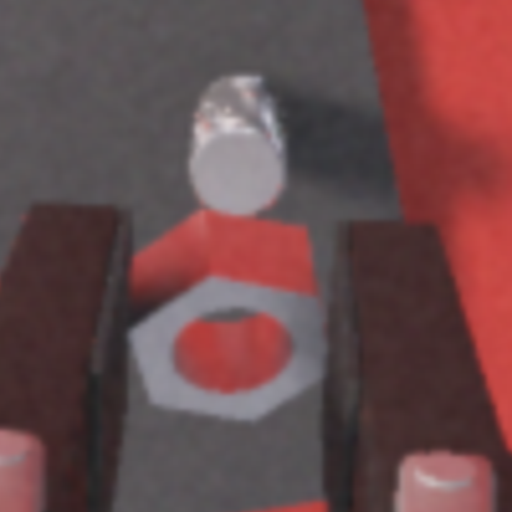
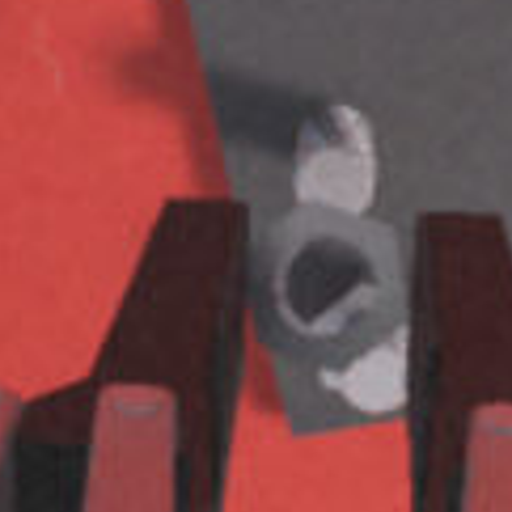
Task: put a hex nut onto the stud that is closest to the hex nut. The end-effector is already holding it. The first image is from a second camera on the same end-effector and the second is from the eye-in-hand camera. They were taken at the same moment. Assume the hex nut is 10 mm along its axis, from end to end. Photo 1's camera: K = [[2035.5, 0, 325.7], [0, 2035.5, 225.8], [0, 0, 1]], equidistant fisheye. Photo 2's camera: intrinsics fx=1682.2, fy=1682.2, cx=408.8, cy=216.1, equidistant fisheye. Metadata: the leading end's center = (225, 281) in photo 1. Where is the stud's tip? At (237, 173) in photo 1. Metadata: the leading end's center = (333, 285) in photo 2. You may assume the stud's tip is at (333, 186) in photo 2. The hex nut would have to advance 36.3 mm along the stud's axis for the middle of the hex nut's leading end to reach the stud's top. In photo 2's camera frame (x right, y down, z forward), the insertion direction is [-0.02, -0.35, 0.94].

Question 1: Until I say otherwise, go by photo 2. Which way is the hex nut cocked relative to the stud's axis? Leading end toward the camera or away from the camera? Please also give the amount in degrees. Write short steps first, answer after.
Leading end at (333, 285)
10 mm back along its center line: (325, 286)
If it were straight, that would be at (332, 317)
The difference has a component of 28.0 px toward the camera
At about 7.47 px/mm, that's 28.0 / 7.47 = 3.7 mm
Its tail end leans asin(3.7 / 10) = 22° that way, so its leading end points away from the camera
Answer: away, 22°
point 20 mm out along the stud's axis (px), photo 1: (234, 231)
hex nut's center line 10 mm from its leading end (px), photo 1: (232, 350)
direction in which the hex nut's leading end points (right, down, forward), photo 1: [-0.11, -0.68, 0.73]
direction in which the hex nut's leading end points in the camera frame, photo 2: [0.06, 0.03, 1.00]
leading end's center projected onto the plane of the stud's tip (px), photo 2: (338, 190)
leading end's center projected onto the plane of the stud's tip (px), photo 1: (232, 169)

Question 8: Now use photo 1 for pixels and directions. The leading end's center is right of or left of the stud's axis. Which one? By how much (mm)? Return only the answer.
left, 0.7 mm
